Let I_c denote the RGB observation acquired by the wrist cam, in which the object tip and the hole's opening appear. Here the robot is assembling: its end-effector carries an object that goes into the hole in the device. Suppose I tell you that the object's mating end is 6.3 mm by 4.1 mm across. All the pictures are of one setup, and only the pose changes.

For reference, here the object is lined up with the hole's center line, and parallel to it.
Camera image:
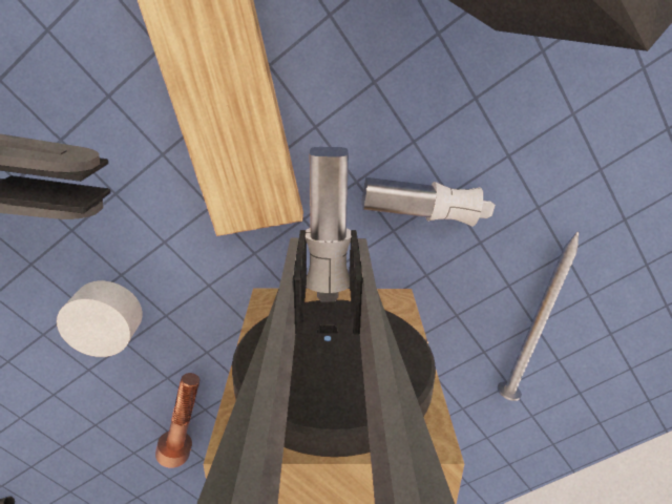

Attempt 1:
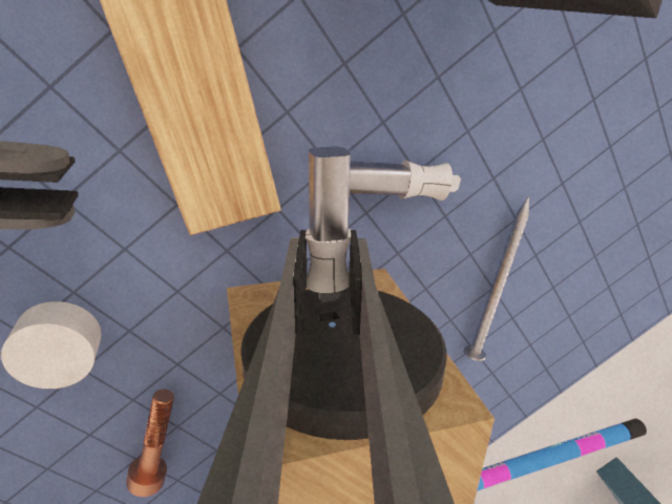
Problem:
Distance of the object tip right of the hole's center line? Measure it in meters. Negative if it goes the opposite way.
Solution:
0.000

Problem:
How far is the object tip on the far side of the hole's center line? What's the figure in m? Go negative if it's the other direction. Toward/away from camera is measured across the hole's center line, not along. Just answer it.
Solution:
0.000

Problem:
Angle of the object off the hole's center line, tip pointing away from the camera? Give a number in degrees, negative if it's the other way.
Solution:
0
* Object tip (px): [327, 298]
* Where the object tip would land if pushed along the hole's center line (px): [327, 315]
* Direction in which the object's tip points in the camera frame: [-0.02, 0.89, 0.46]

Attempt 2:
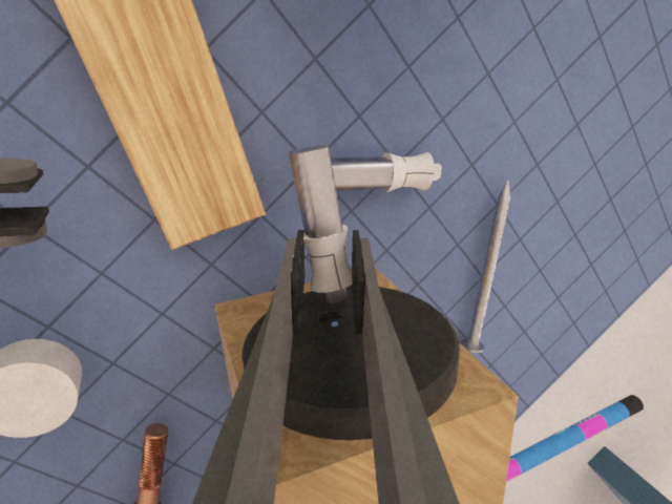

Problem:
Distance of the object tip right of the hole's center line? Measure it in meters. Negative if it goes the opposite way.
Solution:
0.003

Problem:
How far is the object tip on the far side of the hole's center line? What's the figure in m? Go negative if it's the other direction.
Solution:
0.004

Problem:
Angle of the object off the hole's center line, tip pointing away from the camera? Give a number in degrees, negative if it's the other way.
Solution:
-5
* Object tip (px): [336, 300]
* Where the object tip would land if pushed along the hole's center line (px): [336, 309]
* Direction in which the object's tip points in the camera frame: [0.17, 0.93, 0.34]

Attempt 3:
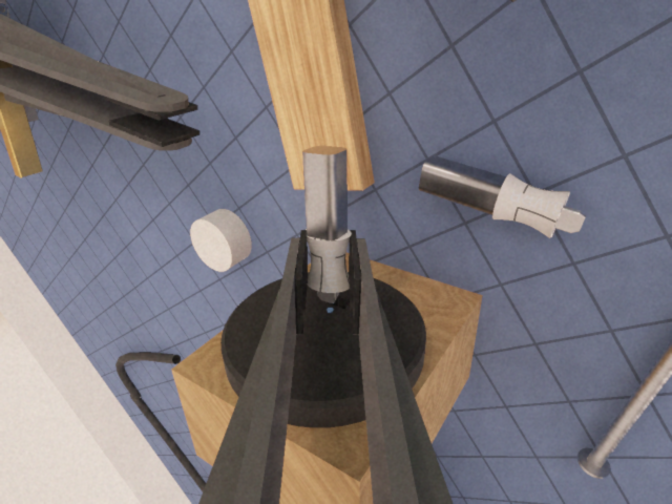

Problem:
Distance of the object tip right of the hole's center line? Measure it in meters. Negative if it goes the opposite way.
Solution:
-0.003

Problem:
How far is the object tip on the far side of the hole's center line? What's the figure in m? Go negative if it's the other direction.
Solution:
-0.002

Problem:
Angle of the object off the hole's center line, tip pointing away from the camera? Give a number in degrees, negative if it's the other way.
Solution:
-6
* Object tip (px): [329, 299]
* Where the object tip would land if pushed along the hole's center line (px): [329, 306]
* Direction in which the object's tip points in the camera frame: [0.02, 0.91, 0.42]

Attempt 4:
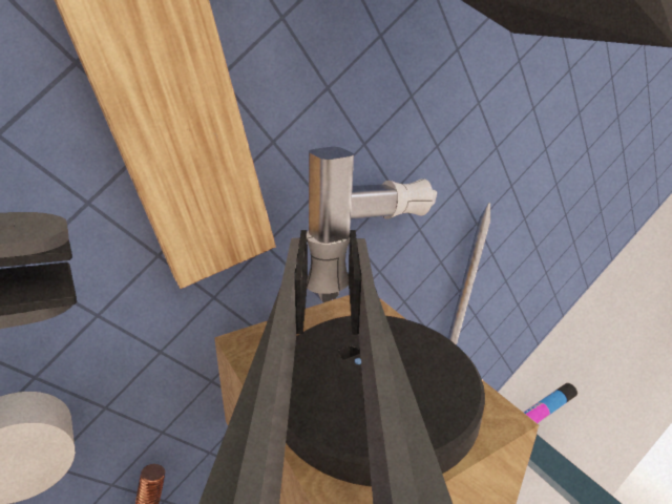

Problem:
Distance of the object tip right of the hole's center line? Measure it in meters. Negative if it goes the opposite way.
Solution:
-0.007

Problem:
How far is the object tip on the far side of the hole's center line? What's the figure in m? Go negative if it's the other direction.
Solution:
0.010

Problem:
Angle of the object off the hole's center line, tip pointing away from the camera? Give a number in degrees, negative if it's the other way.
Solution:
2
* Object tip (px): [327, 298]
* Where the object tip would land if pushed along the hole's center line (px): [327, 330]
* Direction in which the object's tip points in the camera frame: [-0.03, 0.88, 0.48]

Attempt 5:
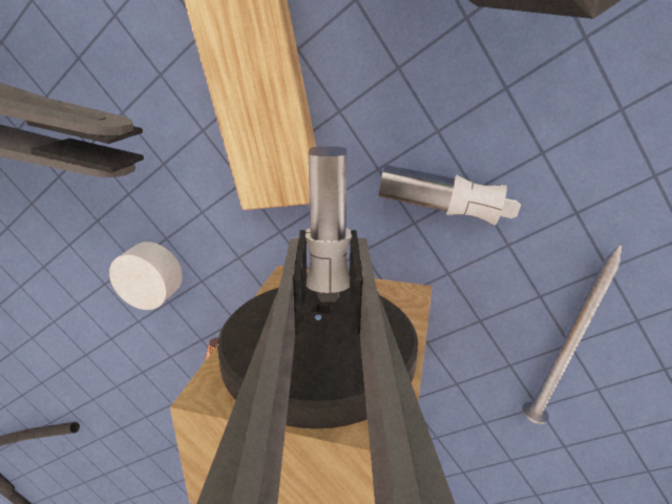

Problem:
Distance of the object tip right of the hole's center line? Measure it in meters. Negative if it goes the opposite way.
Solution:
0.002

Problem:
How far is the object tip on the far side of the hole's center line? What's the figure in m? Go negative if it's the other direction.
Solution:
-0.005

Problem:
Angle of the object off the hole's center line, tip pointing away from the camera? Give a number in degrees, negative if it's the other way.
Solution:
0
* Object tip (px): [328, 299]
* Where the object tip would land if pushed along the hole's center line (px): [328, 317]
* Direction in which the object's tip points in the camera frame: [0.00, 0.89, 0.45]

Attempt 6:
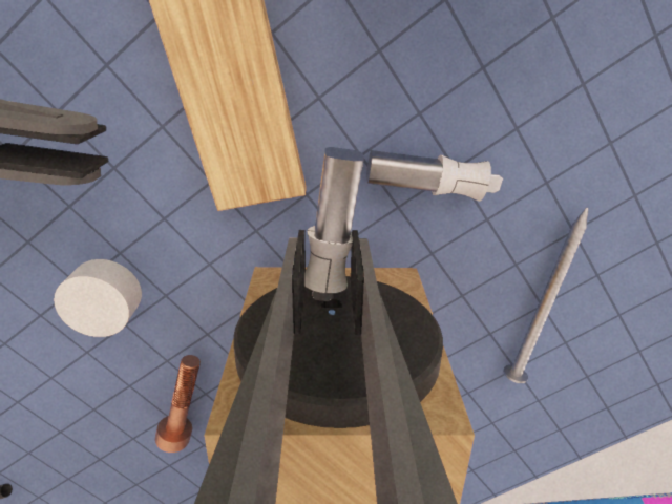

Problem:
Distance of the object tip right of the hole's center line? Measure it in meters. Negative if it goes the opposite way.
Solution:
-0.003

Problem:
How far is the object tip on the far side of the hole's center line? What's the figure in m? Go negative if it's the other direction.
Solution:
0.000

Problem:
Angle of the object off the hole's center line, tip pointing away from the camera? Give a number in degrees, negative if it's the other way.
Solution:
2
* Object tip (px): [322, 298]
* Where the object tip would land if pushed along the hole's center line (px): [322, 303]
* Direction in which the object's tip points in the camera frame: [-0.14, 0.87, 0.48]

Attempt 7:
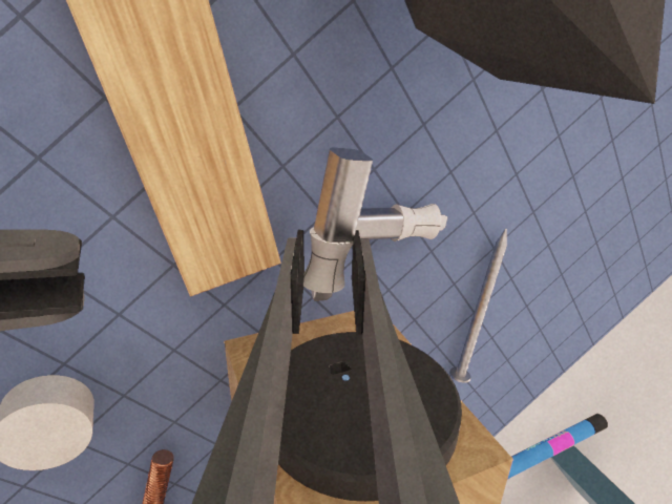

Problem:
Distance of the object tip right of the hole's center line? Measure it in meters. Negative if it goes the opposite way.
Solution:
-0.006

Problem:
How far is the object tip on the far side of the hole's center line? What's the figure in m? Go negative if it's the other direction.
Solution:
0.006

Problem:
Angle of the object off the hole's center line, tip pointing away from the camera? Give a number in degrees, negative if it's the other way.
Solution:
1
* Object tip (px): [319, 298]
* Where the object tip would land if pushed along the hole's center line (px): [319, 354]
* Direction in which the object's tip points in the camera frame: [-0.20, 0.87, 0.45]
